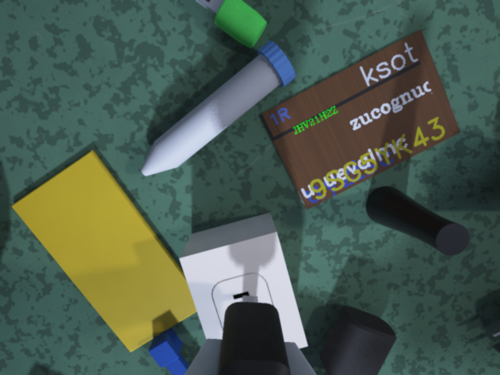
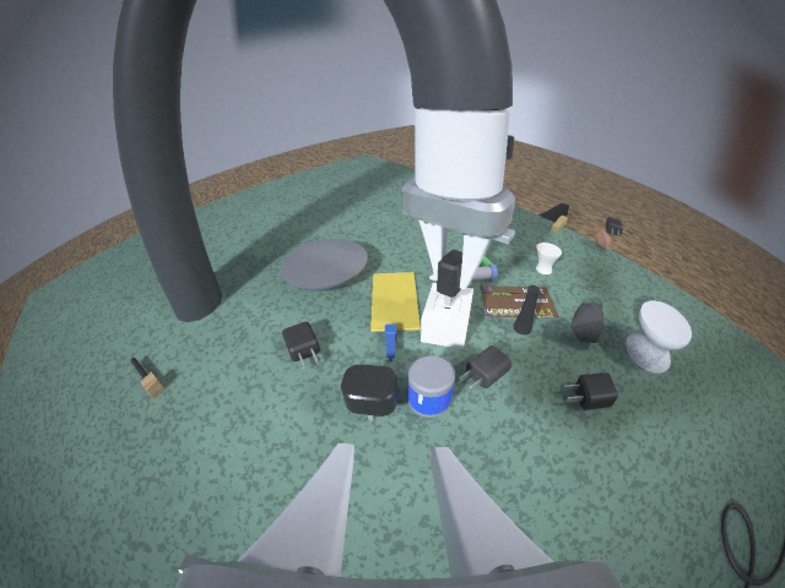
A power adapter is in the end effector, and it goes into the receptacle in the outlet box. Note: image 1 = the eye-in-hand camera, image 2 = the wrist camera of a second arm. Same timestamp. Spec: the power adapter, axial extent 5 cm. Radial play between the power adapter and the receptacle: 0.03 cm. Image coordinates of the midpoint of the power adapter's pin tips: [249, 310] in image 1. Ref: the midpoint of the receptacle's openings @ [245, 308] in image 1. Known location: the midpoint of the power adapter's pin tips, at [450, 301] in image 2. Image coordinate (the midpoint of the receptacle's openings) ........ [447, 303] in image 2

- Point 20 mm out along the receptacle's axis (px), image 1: [245, 338]
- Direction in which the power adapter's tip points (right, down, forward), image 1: [-0.02, -0.17, 0.98]
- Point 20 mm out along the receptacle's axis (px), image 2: [449, 287]
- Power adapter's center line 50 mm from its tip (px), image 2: [454, 257]
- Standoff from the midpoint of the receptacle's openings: 3 mm
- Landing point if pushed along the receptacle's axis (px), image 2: [449, 303]
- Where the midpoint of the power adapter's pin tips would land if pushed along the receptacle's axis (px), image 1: [249, 307]
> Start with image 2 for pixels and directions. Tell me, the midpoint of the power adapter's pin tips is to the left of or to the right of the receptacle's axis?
Right
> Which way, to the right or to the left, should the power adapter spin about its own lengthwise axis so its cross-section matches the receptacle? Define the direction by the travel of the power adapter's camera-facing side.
Right
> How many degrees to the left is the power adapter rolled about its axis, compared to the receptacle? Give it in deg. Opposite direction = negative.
19
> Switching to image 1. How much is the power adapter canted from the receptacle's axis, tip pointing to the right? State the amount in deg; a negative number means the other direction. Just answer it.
0
